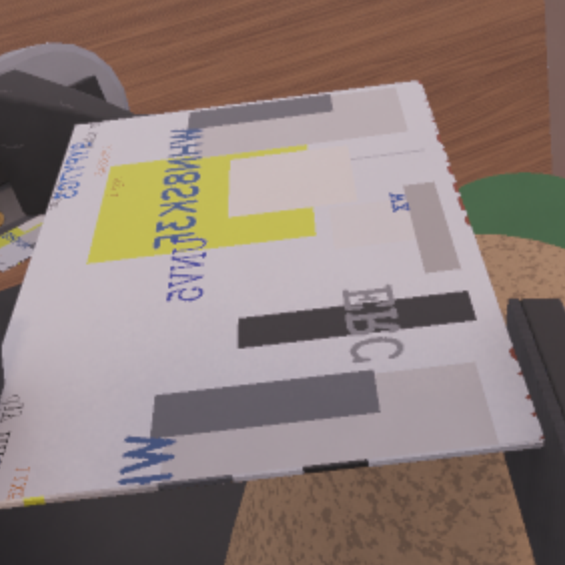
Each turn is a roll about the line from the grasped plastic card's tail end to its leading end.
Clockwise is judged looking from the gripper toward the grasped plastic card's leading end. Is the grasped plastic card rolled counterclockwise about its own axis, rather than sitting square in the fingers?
yes

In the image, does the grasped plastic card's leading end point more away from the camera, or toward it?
away

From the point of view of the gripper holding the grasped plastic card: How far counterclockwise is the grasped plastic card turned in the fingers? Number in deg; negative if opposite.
8.0
